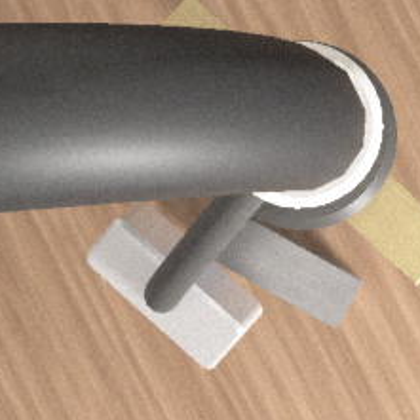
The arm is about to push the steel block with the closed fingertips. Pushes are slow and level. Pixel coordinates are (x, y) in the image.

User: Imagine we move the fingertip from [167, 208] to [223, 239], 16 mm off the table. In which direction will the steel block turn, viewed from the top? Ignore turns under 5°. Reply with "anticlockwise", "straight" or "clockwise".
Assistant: straight
